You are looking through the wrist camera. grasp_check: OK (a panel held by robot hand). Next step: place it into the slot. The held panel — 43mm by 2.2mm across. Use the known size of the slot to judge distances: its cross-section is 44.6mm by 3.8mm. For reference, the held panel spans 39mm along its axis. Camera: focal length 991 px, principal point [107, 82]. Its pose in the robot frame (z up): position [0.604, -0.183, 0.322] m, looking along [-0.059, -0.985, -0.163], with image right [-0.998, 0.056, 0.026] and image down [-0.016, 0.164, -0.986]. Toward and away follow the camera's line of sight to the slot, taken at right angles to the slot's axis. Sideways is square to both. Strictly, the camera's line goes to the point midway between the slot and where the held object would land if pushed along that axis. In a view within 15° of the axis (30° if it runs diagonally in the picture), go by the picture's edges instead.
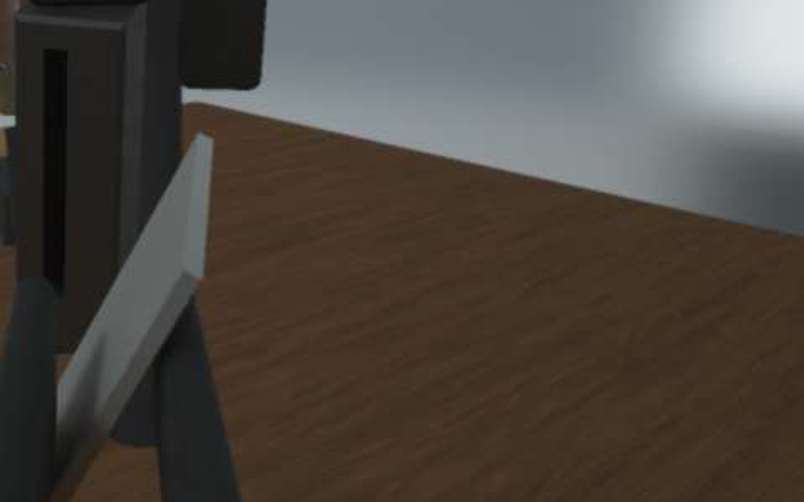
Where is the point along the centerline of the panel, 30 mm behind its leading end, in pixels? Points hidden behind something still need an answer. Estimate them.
[104, 390]
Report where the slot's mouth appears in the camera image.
[54, 180]
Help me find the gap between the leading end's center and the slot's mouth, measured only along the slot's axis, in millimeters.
21.9 mm
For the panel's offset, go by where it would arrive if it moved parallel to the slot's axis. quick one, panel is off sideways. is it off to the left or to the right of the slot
to the right
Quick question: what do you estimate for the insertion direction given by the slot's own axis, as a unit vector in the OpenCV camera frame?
[0.20, -0.35, 0.91]
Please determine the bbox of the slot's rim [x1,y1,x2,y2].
[42, 47, 67, 299]
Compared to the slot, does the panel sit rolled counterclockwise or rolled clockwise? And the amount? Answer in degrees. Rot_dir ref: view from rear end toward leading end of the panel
clockwise, 24°
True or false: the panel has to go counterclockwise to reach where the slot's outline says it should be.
True.
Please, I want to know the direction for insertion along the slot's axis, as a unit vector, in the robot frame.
[-0.25, -0.95, 0.20]
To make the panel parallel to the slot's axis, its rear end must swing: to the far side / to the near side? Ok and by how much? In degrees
far side, 6°
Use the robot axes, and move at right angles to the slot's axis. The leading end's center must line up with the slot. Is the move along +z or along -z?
+z
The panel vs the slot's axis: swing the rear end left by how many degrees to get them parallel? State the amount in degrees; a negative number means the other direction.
2
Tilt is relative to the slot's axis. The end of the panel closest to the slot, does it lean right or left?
It leans left.
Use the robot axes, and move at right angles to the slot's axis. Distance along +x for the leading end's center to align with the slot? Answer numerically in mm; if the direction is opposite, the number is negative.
16.3
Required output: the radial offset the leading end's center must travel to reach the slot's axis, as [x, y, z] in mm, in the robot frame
[16.3, -4.1, 0.9]
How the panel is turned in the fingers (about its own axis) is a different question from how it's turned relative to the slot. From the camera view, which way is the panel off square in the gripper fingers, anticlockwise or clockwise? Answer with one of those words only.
clockwise
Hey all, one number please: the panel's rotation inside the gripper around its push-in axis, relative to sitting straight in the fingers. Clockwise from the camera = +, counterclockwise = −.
26°
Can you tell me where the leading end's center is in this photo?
[132, 265]
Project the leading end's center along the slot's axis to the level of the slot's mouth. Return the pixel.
[157, 193]
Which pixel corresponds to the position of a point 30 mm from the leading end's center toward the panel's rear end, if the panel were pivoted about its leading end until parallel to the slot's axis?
[83, 406]
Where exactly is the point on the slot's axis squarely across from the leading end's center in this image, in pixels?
[15, 248]
